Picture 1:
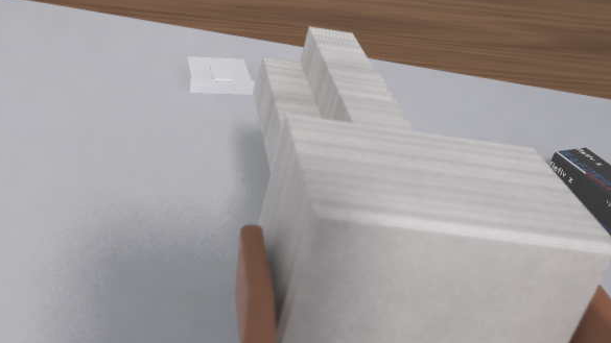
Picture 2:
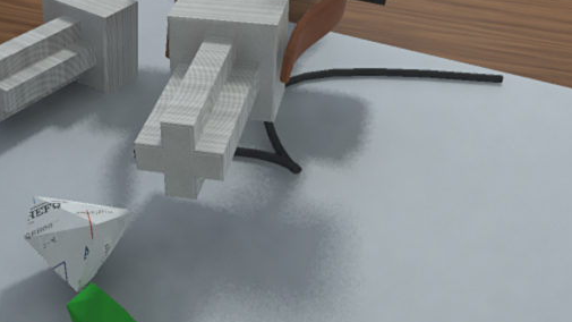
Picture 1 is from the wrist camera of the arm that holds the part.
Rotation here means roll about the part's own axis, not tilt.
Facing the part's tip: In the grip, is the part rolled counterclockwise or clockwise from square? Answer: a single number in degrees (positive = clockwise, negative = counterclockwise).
-7
